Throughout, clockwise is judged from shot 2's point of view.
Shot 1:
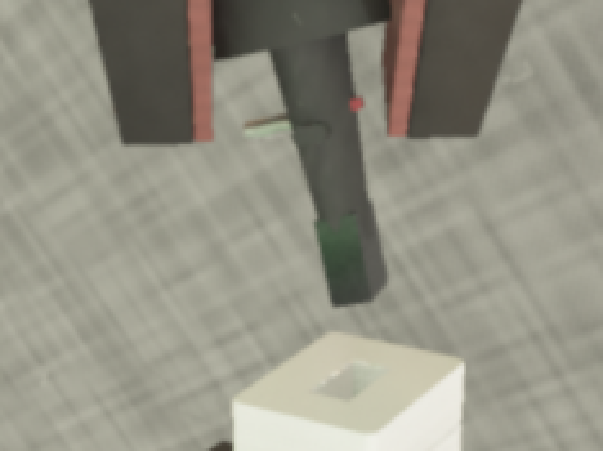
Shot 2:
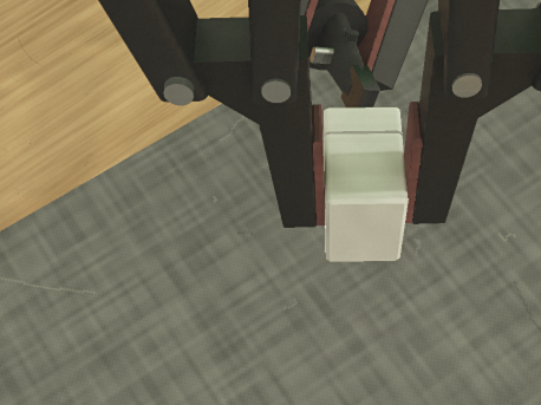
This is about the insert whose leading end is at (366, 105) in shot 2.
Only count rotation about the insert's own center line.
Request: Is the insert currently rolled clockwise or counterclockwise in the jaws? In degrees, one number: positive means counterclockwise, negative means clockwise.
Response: 16
